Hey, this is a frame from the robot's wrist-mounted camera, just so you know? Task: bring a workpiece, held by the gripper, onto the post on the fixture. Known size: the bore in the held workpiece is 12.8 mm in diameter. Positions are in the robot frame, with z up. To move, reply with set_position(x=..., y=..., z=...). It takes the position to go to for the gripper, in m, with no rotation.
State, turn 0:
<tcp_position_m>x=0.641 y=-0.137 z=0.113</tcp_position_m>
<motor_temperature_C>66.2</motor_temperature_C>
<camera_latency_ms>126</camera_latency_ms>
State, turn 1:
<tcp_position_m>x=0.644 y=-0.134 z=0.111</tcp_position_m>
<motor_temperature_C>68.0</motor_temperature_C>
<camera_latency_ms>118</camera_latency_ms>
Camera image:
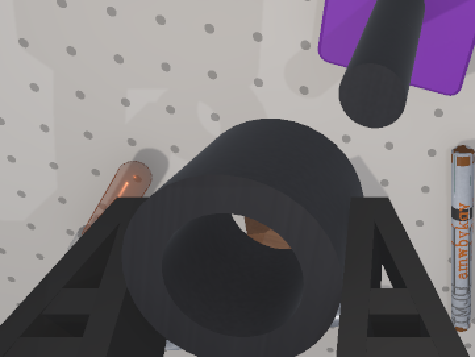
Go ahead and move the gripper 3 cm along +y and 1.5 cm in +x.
set_position(x=0.659, y=-0.104, z=0.111)
